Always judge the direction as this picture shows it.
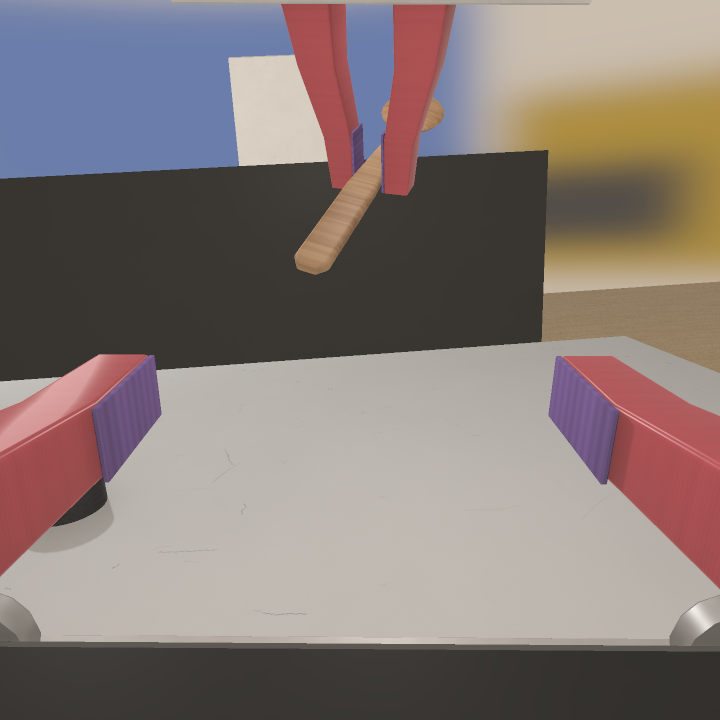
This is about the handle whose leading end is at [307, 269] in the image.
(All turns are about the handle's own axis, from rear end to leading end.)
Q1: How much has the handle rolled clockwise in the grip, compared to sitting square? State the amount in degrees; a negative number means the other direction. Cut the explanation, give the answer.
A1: 10
